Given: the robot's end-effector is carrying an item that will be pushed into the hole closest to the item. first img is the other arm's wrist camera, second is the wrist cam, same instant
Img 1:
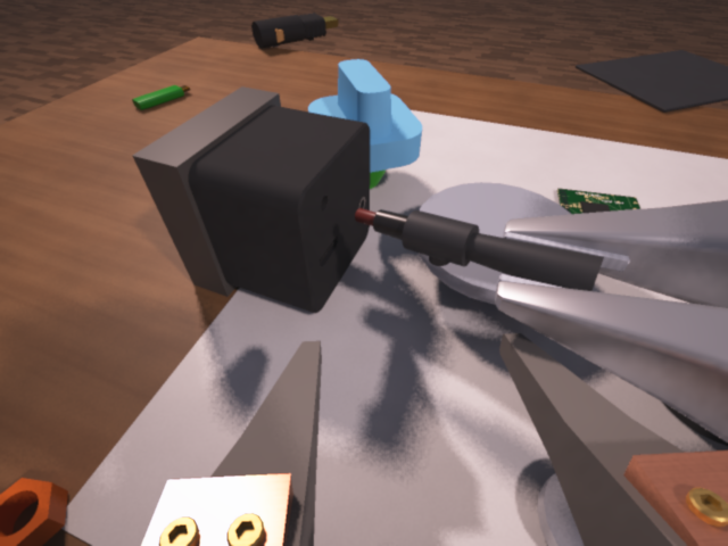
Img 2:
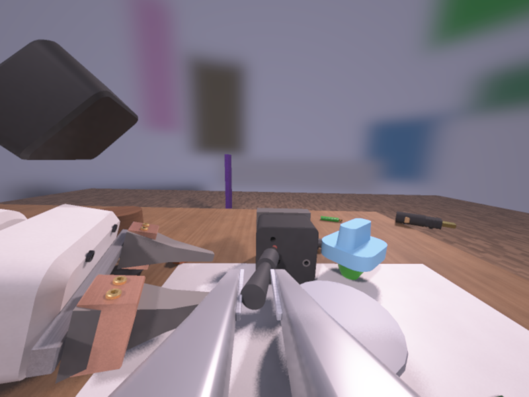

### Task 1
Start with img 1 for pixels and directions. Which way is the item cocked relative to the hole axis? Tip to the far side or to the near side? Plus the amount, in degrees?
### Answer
far side, 13°
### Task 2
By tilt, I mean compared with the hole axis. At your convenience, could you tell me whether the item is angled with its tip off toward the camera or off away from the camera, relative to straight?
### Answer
Away
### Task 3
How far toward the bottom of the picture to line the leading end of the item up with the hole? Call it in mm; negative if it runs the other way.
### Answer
-1.0
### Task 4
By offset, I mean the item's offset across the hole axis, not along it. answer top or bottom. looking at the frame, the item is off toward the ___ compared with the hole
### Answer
bottom
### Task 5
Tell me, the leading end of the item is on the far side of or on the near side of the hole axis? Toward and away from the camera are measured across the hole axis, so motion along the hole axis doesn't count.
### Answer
far side
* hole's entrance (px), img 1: (324, 203)
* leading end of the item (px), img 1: (358, 215)
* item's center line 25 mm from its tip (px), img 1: (426, 233)
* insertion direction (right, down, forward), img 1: [-0.92, -0.28, 0.27]
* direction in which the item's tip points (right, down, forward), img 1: [-0.82, -0.30, 0.48]
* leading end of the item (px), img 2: (274, 247)
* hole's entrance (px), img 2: (272, 239)
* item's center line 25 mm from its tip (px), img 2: (269, 259)
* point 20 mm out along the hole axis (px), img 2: (273, 250)
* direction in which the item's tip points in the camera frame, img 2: [0.20, -0.05, 0.98]
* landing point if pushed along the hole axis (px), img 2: (273, 241)
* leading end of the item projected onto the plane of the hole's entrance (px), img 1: (326, 206)
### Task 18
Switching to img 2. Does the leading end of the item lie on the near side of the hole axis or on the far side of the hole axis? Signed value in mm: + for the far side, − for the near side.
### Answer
2.3
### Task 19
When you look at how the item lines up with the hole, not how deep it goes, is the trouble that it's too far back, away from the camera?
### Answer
Yes
